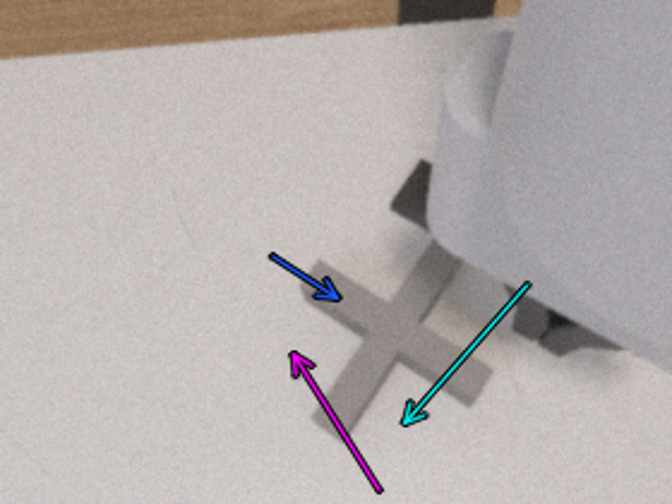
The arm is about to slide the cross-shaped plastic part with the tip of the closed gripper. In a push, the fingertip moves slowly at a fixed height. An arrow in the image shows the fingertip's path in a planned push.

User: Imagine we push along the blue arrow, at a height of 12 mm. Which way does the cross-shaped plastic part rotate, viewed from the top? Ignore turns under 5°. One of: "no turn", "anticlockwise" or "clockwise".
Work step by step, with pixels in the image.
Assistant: The push goes from [272, 256] to [337, 298].
In the image, it goes mostly right.
The center of mass is at [393, 333].
The push's line passes through the center of mass.
Pushing right, through the center of mass, slides it with almost no turn.
Answer: no turn
